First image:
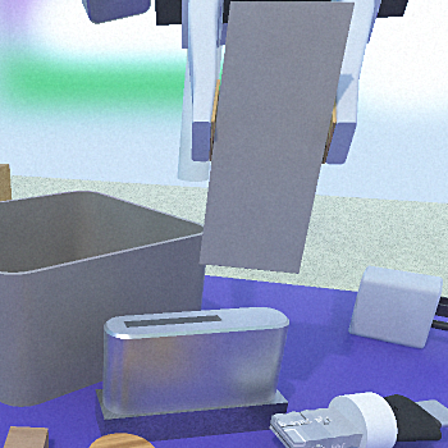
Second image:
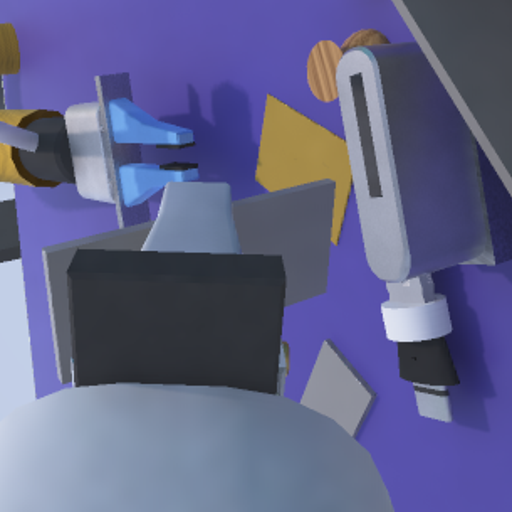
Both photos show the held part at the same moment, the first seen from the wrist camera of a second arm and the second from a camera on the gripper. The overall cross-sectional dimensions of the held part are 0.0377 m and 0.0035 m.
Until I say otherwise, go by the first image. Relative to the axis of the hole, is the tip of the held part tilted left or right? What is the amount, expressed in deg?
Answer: 1° left
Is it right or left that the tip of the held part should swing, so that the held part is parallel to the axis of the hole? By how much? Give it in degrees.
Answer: 1° right
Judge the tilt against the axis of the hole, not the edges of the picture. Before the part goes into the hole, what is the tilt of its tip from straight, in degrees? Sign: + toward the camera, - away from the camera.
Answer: +2°
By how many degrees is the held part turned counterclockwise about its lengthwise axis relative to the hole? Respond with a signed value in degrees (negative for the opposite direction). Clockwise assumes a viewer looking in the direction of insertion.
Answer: -23
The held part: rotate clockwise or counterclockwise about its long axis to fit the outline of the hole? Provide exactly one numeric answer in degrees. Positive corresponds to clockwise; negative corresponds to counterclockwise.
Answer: -23
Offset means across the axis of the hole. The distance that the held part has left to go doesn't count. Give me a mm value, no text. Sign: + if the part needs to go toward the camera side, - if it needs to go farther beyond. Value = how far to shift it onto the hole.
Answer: 10.2
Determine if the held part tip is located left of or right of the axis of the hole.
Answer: Right
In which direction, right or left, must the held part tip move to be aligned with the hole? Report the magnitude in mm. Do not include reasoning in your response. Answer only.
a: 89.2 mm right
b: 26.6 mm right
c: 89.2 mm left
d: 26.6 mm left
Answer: d
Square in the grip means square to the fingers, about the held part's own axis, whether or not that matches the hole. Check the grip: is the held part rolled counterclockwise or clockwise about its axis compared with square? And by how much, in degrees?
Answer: 0°
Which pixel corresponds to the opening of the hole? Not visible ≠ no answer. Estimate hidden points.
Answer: [173, 321]
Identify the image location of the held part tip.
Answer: [248, 267]
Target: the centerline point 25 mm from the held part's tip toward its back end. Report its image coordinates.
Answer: [258, 203]
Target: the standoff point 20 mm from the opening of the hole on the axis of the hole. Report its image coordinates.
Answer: [176, 274]
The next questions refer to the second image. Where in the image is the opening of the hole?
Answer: [365, 136]
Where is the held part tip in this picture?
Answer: [327, 237]
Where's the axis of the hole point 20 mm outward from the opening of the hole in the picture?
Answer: [316, 144]
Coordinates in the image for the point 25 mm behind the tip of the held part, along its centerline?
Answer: [261, 256]
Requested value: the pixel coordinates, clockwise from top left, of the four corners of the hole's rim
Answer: [349, 76], [361, 72], [382, 196], [370, 198]
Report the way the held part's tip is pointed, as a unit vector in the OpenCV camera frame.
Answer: [0.86, -0.22, 0.45]
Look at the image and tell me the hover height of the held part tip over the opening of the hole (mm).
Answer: 21.4
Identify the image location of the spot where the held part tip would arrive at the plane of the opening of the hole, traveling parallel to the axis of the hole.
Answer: [379, 223]
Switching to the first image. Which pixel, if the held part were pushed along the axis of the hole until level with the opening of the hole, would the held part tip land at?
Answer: [240, 317]
